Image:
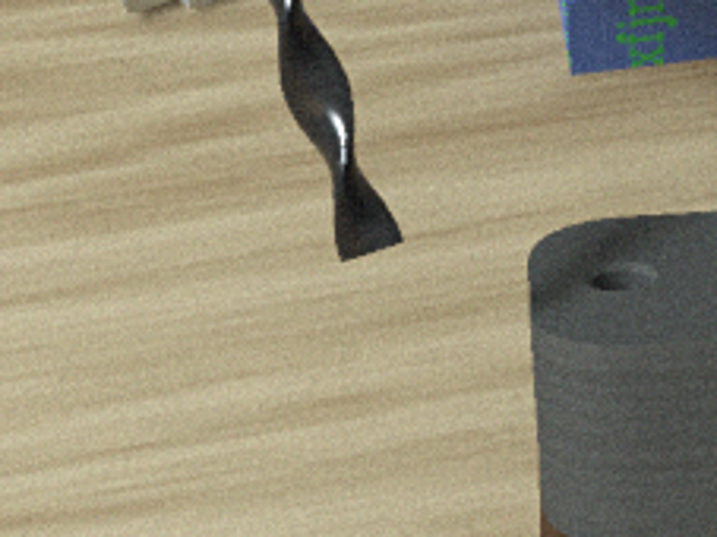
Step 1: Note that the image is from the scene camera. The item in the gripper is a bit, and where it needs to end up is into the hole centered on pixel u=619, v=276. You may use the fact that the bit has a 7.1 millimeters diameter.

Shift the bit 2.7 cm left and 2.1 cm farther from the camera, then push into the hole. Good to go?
Not yet. That move goes the wrong way. Tilt the bit's rear end 14 degrees right and 16 degrees closer to the camera, pivoting on its leading end. Move the bit 2.7 cm right and 2.1 cm farther from the camera. Then push it straight in.
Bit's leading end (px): (372, 251)
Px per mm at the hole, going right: 8.5
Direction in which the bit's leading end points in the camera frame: [0.30, 0.95, 0.12]
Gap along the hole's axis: 1.4 cm
